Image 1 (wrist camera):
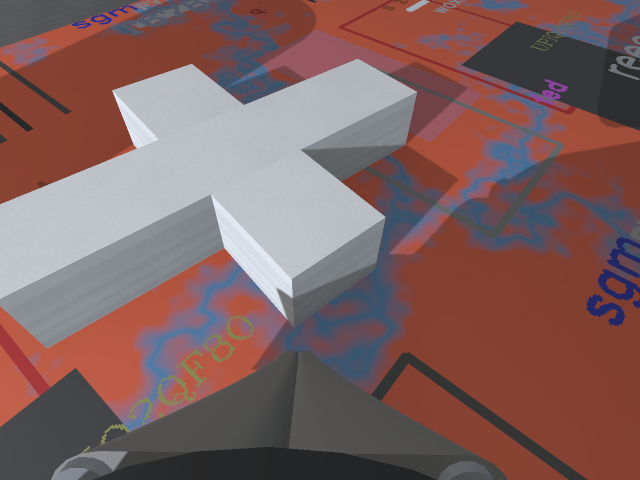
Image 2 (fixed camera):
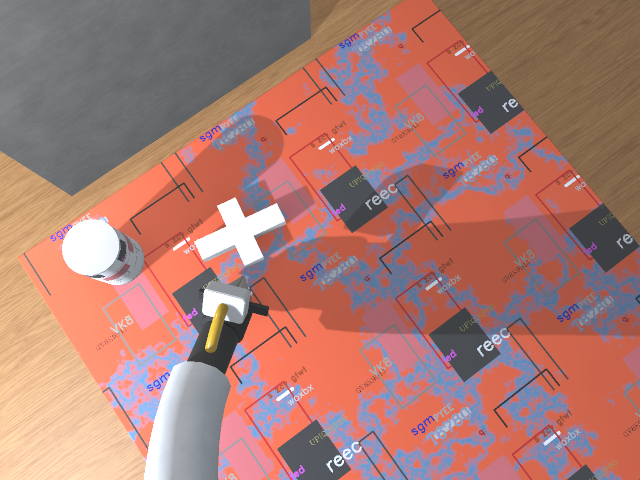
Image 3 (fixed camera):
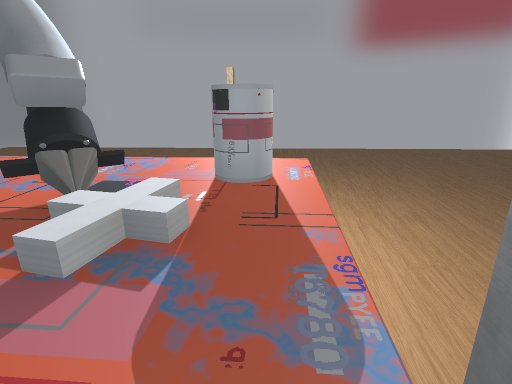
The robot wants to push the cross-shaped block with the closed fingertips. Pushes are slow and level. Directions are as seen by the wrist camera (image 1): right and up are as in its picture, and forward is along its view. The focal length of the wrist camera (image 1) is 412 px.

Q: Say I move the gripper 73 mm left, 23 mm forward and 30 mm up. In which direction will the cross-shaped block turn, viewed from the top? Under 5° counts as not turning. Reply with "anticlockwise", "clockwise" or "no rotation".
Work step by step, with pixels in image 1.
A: The push goes from (298, 381) to (36, 241).
In image 1, it goes mostly left.
The center of mass is at (234, 173).
The push's line passes below the center of mass.
Pushing left, below the center of mass, turns it clockwise.
Answer: clockwise

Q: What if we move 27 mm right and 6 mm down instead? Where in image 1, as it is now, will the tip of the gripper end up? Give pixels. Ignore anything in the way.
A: (423, 409)

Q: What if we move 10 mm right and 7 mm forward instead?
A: (342, 371)
